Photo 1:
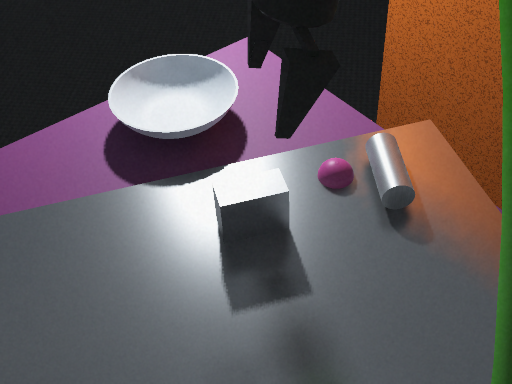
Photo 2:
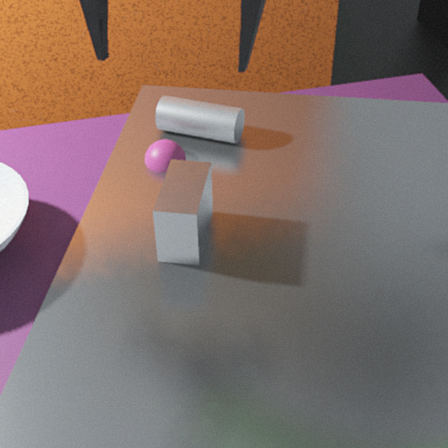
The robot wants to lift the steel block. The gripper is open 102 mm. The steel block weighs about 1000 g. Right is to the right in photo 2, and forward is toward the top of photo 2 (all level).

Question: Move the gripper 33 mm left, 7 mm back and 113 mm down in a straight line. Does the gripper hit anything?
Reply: Yes
